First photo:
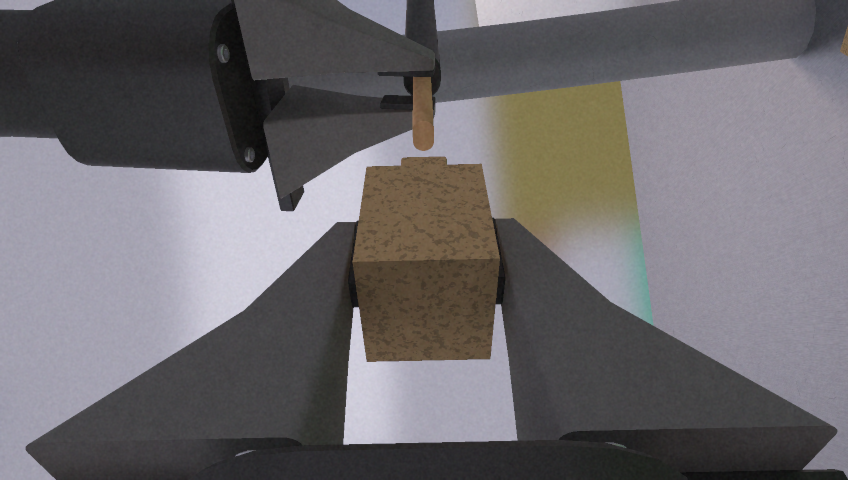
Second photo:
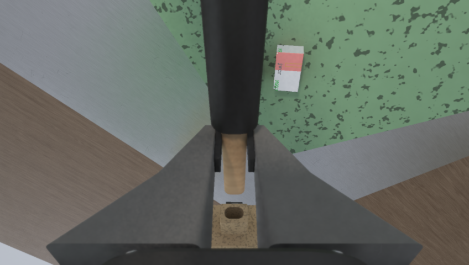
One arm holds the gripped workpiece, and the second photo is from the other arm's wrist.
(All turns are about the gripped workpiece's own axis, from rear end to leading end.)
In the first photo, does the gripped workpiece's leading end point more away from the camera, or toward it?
away
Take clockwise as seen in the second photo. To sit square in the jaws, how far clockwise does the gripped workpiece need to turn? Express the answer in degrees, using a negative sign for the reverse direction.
0
